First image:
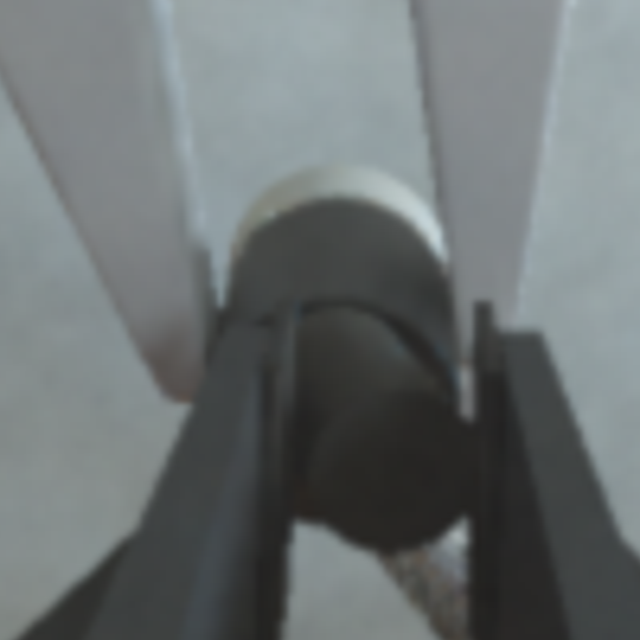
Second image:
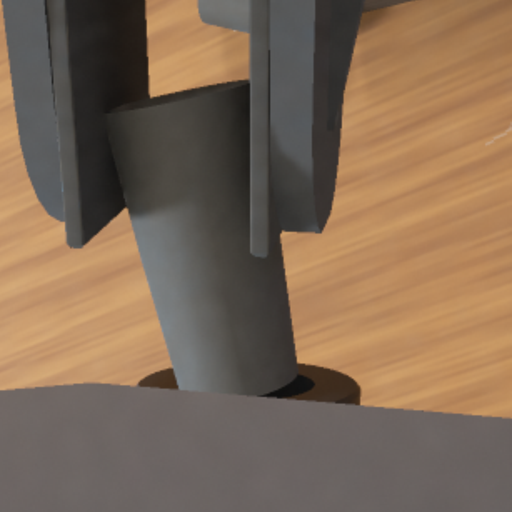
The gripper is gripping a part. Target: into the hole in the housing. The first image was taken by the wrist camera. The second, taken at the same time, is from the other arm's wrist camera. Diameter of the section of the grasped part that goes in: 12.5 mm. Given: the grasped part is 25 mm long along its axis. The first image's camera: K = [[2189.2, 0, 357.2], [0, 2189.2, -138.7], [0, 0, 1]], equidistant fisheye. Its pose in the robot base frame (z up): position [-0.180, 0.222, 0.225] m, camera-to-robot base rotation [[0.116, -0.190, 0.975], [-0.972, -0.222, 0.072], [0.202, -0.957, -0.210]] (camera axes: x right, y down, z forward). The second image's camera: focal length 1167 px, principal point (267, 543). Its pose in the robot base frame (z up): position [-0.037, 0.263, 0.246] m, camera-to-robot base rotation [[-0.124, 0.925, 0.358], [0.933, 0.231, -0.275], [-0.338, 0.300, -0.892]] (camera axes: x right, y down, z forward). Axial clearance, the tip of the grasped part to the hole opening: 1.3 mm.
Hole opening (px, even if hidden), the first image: (336, 417)
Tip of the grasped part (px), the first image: (335, 370)
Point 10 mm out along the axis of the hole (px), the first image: (335, 467)
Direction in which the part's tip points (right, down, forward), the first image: [-0.19, -0.08, 0.98]
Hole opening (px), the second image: (247, 383)
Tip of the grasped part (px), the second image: (239, 382)
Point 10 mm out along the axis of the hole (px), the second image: (247, 279)
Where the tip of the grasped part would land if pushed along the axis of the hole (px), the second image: (239, 396)
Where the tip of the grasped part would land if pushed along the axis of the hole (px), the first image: (335, 364)
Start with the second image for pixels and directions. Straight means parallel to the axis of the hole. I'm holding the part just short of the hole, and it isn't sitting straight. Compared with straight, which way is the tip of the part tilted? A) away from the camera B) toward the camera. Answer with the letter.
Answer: A
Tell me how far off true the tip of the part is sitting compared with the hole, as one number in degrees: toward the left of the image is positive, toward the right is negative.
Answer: -11°
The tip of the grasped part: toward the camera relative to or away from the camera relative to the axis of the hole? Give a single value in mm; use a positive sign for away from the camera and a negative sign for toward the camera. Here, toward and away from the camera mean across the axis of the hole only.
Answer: -5.0
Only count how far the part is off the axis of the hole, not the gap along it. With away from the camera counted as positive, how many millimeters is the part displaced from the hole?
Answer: -5.0 mm
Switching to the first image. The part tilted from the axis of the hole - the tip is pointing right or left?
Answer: Left
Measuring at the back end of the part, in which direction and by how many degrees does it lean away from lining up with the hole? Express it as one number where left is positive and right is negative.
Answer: -10°
